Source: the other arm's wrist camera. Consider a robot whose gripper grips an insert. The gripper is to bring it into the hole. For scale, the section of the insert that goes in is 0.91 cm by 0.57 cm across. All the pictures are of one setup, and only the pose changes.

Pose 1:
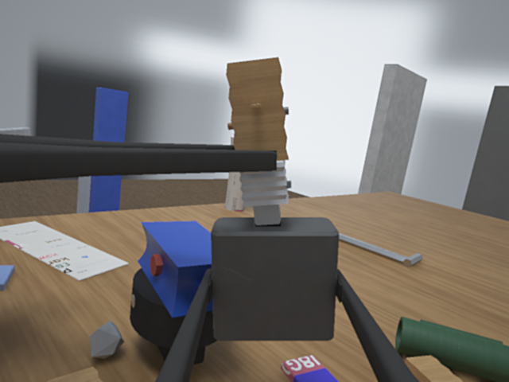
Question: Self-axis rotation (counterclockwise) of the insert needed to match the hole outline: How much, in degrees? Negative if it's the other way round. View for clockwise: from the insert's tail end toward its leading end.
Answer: +5.9

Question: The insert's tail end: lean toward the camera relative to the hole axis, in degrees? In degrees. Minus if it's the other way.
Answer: -1.5

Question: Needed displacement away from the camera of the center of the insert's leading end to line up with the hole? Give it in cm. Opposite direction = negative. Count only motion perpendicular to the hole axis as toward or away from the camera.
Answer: +0.19

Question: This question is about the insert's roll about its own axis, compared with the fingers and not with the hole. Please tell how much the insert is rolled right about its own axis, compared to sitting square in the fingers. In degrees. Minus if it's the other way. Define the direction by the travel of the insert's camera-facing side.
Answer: -5.8

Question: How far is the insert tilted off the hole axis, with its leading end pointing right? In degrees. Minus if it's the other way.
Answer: +5.6
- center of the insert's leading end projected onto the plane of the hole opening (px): (268, 225)
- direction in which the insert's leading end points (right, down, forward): [0.10, 0.98, 0.18]

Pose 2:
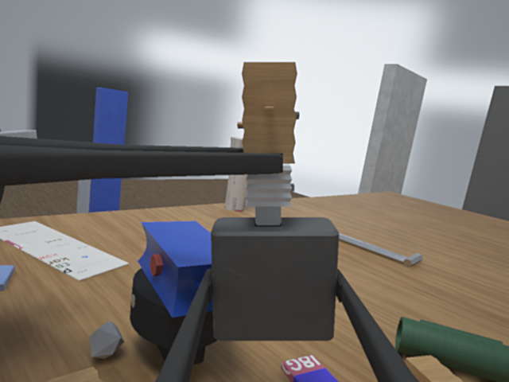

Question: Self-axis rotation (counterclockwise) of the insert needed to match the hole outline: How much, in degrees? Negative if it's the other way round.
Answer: 0.0

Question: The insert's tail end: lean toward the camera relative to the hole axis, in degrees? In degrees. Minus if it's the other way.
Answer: 0.0

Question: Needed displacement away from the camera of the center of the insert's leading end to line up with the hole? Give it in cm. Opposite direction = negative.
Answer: 0.00

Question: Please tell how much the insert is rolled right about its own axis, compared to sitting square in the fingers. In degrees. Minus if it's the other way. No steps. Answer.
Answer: 0.0

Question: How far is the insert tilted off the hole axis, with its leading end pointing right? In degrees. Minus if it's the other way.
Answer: 0.0
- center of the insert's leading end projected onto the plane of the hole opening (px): (267, 223)
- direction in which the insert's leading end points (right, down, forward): [0.00, 0.98, 0.21]
